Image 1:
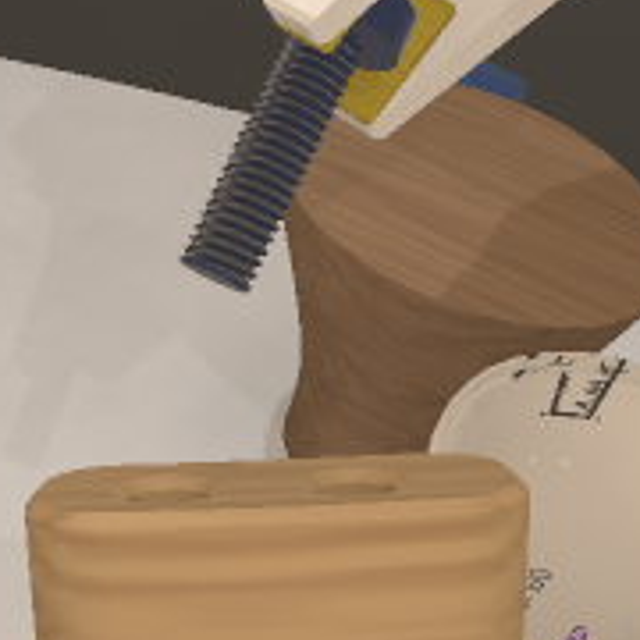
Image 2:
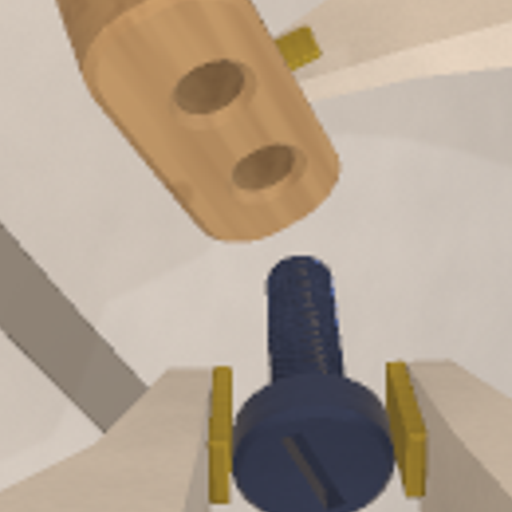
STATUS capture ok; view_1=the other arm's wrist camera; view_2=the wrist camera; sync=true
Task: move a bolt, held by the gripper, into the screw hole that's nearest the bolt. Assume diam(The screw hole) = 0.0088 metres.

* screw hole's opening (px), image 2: (267, 174)
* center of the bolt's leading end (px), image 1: (213, 277)
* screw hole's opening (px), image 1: (166, 488)
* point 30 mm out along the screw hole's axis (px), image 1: (153, 183)
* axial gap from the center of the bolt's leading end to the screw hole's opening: 21 mm
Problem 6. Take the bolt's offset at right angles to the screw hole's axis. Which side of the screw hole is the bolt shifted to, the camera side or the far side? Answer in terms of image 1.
The far side, 1 mm.
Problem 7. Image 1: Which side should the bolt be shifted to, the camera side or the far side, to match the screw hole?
The camera side, 1 mm.
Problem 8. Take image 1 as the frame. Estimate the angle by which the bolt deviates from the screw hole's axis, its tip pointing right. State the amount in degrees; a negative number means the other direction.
-28
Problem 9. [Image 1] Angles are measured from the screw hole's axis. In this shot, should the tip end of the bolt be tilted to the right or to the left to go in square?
It should be tilted to the right.
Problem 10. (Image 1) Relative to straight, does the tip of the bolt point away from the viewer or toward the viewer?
toward
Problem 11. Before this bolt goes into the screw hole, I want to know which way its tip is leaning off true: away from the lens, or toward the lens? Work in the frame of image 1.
Toward the lens
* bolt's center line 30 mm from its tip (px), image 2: (312, 447)
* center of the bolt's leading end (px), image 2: (299, 281)
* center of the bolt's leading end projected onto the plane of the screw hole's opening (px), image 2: (241, 159)
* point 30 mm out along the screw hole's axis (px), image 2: (356, 355)
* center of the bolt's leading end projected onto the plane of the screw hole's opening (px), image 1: (220, 482)
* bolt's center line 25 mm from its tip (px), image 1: (318, 57)
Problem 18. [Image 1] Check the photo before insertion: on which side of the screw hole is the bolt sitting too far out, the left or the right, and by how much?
The right, 5 mm
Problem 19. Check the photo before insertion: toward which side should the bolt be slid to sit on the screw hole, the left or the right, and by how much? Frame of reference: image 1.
The left, 5 mm
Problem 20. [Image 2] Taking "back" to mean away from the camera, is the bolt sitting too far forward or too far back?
too far forward
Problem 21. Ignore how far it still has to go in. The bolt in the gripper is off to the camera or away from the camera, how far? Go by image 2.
To the camera, 5 mm.
